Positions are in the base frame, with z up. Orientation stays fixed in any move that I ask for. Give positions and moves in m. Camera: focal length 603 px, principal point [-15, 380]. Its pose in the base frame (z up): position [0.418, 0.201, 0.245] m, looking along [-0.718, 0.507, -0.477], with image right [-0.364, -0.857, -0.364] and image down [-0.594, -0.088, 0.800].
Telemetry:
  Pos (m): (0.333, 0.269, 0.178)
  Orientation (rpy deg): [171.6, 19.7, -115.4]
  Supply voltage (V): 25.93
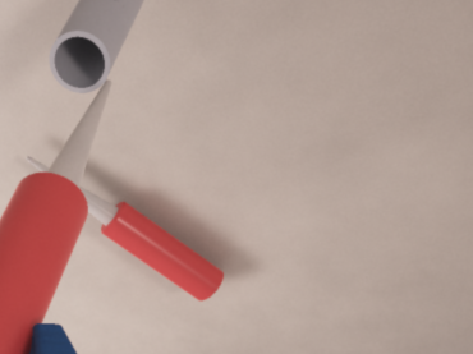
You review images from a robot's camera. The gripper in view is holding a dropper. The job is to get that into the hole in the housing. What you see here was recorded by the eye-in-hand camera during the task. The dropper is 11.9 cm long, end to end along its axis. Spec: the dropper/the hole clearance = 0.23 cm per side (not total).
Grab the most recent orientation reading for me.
[171.6, 19.7, -115.4]
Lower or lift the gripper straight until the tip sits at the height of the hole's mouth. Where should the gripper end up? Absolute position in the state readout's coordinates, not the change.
(0.333, 0.269, 0.176)
